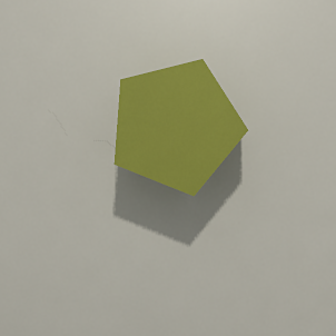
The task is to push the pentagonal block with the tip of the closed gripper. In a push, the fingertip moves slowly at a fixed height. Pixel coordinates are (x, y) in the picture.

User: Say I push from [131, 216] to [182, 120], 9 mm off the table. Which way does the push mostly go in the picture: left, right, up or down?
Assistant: up

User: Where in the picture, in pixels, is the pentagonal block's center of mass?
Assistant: [176, 128]

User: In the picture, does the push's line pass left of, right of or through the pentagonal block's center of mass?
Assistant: Through it

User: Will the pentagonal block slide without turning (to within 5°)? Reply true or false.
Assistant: true
